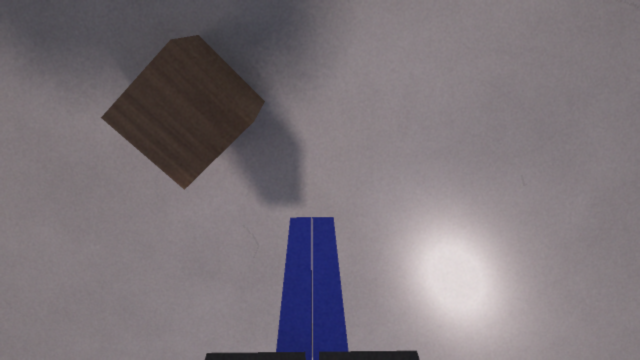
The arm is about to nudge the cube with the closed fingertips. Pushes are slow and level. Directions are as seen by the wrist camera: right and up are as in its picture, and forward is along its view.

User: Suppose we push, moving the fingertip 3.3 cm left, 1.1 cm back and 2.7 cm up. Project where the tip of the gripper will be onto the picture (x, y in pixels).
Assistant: (194, 158)

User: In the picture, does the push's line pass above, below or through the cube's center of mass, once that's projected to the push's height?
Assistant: Below it

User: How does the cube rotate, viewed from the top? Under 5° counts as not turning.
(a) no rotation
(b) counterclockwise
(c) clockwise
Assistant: c

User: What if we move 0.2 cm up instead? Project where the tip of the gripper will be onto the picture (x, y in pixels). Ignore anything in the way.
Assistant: (312, 243)
